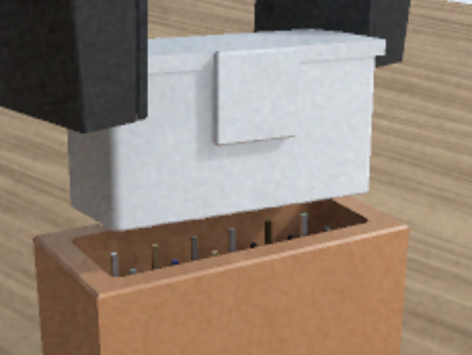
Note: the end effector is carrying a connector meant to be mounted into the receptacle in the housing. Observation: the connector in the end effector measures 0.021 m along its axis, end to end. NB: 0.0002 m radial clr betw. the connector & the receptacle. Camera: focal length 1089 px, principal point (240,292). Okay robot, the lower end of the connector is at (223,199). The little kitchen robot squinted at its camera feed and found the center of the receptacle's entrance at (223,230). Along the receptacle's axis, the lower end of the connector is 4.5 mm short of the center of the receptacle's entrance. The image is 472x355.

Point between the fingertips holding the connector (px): (207,77)
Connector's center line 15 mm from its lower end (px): (223,87)
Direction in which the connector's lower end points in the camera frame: [-0.01, 0.94, 0.34]
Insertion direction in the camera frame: [0.00, 0.90, 0.43]
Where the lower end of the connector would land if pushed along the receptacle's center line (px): (223,230)
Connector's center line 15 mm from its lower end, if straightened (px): (223,89)
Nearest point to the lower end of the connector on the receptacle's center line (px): (223,198)
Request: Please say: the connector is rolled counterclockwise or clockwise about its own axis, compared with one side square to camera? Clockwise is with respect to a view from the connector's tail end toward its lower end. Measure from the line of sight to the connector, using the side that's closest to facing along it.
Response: Counterclockwise
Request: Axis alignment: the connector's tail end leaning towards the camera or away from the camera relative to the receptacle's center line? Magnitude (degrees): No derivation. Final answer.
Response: 5 degrees away
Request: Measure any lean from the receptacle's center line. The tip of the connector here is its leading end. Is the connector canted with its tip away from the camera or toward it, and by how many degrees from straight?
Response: Tip toward the camera, 5°
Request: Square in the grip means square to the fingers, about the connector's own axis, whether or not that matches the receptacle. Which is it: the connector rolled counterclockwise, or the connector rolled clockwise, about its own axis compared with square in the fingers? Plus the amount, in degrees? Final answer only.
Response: 16 degrees clockwise
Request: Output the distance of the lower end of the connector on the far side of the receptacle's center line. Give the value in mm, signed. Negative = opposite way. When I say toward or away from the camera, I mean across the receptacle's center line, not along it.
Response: -0.1
